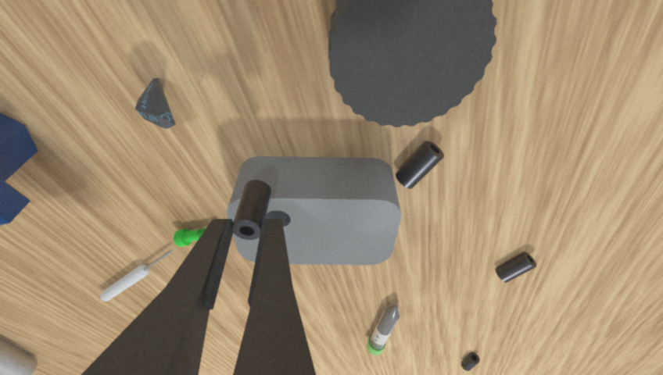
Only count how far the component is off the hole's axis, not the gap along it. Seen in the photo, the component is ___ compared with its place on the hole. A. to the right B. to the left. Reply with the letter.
B
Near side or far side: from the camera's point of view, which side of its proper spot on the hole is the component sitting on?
Near side
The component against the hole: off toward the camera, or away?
toward the camera
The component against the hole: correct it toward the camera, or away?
away
